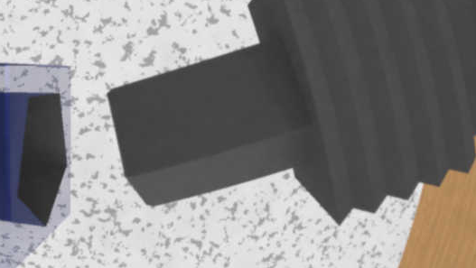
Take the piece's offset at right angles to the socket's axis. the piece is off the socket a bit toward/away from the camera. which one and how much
away, 2.3 mm
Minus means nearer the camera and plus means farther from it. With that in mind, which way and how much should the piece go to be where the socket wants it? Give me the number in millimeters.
-2.3 mm
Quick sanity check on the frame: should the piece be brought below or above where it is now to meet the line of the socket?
Below
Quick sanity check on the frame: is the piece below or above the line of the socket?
Above
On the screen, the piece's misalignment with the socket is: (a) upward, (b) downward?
(a) upward
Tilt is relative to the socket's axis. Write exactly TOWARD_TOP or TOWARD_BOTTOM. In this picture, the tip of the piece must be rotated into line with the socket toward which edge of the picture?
TOWARD_TOP
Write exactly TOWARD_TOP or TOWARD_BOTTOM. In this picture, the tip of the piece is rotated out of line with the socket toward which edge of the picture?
TOWARD_BOTTOM
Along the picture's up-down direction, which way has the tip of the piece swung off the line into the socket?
Downward
